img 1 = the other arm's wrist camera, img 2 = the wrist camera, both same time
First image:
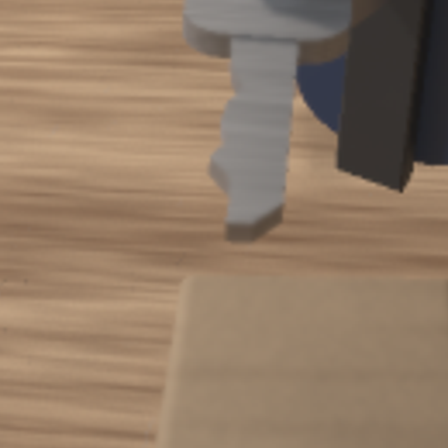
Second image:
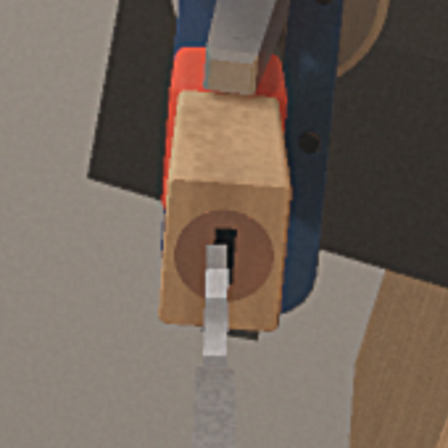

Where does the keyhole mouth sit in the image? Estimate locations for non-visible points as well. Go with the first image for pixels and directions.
(318,350)
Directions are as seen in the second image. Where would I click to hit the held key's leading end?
(217,253)
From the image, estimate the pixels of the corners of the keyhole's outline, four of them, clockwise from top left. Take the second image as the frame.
(215,227), (237,228), (232,284), (210,283)
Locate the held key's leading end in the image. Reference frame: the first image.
(238,232)
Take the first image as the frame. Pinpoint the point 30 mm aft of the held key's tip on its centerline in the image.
(264,43)
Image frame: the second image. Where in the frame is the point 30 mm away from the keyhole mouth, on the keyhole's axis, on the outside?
(223,416)
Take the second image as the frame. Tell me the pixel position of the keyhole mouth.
(223,256)
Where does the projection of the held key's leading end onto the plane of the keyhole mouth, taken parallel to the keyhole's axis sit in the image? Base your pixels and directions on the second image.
(217,204)
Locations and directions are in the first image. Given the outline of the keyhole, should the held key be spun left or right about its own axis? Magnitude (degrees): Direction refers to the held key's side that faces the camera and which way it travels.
left, 3°
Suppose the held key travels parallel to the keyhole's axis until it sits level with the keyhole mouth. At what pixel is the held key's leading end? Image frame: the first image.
(227,336)
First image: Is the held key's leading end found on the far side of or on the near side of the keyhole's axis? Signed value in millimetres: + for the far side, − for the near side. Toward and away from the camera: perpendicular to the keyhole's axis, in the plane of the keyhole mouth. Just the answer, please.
-1.1
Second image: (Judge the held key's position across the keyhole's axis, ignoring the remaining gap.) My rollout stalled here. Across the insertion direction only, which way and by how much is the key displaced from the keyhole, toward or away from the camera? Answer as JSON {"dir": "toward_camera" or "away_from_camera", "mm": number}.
{"dir": "toward_camera", "mm": 7.7}
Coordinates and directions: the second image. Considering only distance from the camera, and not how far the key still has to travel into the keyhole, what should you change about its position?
Move it farther from the camera
